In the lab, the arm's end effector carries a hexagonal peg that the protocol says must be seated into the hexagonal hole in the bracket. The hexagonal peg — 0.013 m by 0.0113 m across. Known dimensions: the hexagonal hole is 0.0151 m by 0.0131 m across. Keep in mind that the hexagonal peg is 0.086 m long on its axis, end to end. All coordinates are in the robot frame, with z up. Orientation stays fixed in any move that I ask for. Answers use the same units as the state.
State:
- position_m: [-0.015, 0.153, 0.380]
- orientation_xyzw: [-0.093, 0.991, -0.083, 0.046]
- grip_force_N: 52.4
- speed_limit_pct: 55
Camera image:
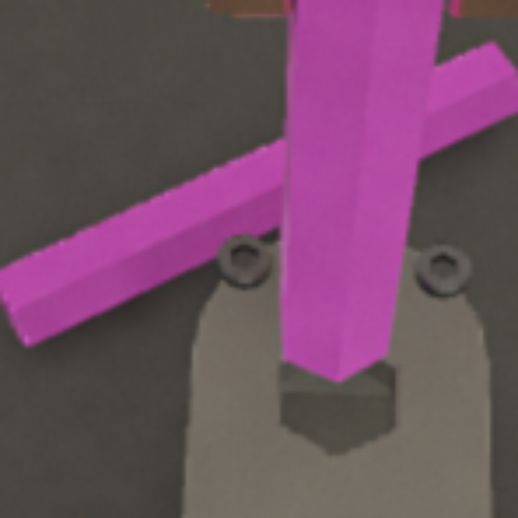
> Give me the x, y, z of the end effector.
[-0.015, 0.153, 0.380]
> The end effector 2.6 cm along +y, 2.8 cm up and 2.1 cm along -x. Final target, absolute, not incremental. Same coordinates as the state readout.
[-0.036, 0.179, 0.408]
